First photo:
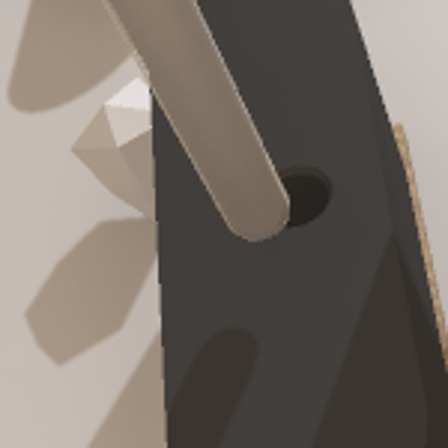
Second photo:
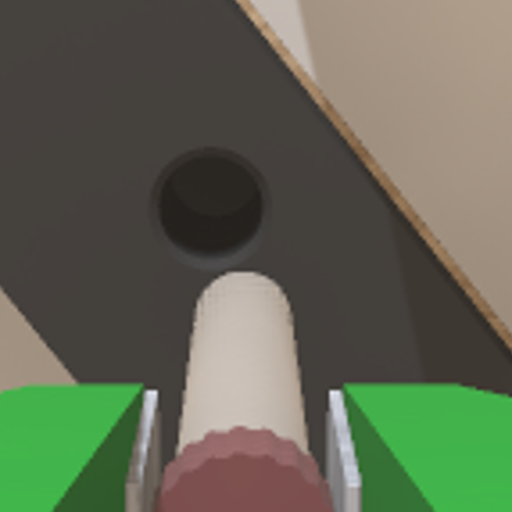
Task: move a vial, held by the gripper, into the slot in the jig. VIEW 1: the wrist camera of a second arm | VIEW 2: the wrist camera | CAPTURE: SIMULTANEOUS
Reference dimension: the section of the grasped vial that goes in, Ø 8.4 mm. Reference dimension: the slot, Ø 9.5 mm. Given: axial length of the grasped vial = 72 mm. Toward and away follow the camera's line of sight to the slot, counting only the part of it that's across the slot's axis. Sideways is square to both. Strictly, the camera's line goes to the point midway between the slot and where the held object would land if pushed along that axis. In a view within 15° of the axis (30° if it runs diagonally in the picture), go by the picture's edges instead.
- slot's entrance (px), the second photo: (210, 208)
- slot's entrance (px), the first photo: (293, 196)
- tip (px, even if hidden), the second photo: (243, 317)
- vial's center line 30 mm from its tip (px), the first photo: (170, 42)
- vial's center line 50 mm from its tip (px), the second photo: (243, 452)
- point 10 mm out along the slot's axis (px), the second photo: (208, 223)
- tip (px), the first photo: (260, 216)
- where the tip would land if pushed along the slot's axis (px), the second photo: (243, 303)
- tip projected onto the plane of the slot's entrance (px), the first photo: (278, 250)

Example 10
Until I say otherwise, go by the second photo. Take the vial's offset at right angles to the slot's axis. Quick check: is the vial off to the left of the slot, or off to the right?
It's off to the right.
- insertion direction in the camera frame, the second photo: [0.00, -0.10, 0.99]
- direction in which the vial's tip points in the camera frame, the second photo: [0.00, -0.10, 0.99]

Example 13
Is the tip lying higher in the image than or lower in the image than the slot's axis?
lower

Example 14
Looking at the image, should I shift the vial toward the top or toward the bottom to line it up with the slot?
Shift it toward the top of the image.
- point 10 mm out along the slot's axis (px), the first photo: (271, 147)

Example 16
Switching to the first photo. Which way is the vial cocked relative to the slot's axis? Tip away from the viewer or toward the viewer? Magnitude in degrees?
0.0°

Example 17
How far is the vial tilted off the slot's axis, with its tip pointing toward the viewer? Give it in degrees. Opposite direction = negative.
0.0
